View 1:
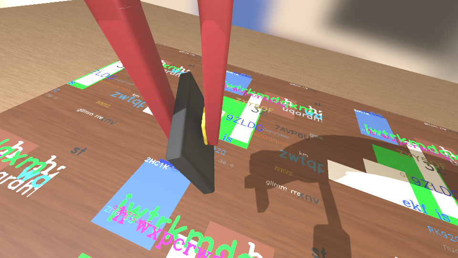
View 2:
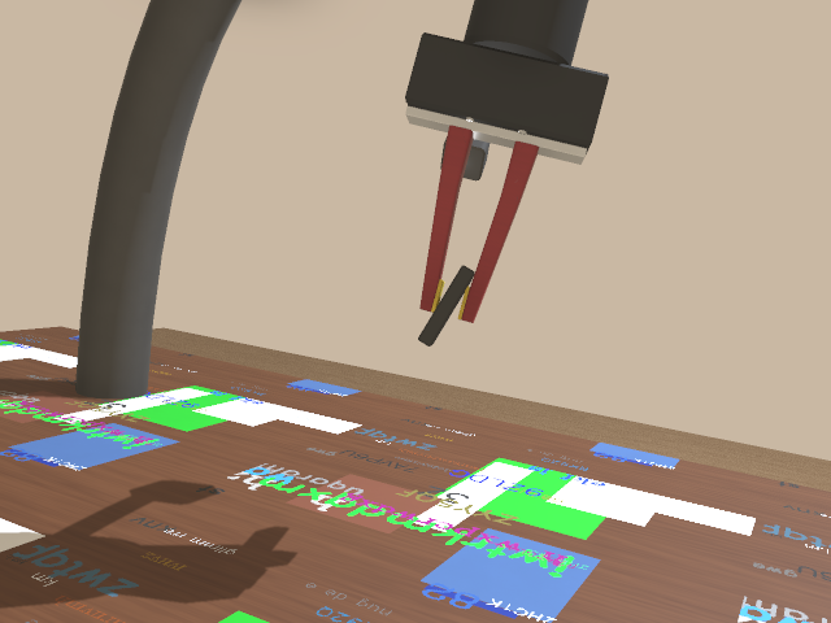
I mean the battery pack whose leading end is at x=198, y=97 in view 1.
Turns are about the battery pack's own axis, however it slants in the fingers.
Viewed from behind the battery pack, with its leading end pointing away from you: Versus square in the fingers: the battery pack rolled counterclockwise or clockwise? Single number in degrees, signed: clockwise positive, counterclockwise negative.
-16.2

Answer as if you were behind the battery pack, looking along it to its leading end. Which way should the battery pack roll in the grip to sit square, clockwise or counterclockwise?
Clockwise

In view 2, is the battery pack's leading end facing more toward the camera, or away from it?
Toward

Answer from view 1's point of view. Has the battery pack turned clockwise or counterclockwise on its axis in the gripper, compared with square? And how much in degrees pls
16.2° counterclockwise
